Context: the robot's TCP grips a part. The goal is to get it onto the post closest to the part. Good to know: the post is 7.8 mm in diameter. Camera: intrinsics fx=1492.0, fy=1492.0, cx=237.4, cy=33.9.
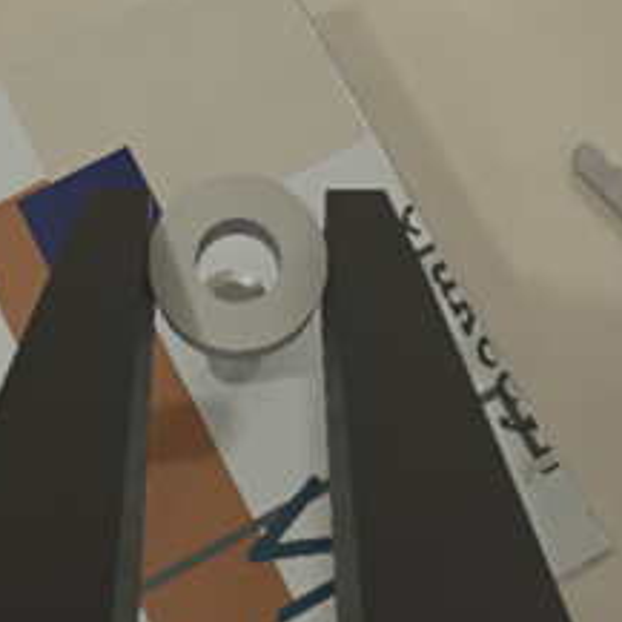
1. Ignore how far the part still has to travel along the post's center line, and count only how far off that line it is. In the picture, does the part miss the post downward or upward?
It misses upward in the picture.
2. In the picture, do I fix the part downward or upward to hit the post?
Fix it downward in the picture.
